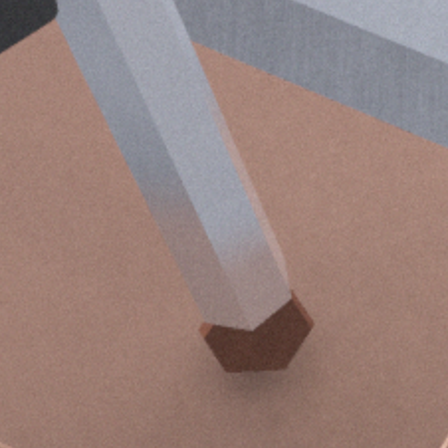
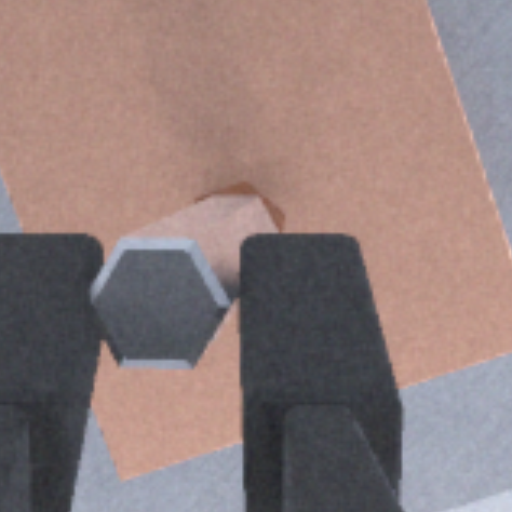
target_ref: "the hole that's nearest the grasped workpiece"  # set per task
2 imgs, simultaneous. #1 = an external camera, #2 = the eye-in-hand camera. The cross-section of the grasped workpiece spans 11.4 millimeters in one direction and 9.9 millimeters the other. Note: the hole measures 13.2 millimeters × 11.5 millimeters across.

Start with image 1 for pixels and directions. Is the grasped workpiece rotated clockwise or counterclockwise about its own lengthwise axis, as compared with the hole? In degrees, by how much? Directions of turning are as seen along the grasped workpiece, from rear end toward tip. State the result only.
clockwise, 20.0 degrees

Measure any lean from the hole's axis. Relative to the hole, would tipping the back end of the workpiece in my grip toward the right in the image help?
Yes

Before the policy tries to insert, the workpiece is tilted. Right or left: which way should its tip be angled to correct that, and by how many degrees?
Left, 7.7 degrees

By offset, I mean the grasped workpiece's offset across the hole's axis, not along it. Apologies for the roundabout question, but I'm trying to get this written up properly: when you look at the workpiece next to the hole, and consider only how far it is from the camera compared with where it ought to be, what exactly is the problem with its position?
It's too far from the camera

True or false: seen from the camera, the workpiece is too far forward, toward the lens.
False

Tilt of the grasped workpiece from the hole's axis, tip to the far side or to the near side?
near side
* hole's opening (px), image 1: x=256, y=326
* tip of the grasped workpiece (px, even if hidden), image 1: x=247, y=294
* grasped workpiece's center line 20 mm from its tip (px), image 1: x=197, y=186
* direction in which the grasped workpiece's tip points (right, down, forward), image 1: [0.14, 0.65, 0.75]
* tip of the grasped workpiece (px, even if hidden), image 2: x=235, y=236
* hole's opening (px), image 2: x=235, y=231
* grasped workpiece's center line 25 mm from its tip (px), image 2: x=215, y=254
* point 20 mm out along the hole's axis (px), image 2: x=231, y=273
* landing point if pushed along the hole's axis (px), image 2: x=237, y=225
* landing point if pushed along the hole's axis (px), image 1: x=253, y=321

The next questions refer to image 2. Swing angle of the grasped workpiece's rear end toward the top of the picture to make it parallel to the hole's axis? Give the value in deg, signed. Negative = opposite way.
-9.6

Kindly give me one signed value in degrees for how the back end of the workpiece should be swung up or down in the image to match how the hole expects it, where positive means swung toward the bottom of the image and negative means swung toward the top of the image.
+9.6°
